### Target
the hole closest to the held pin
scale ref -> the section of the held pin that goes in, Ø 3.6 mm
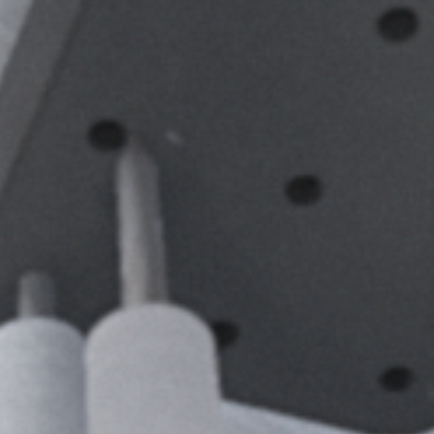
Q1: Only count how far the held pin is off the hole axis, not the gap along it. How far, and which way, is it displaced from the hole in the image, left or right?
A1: 2.5 mm right

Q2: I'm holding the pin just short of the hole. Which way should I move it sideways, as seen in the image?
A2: Left.

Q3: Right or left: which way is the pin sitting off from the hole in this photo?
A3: right
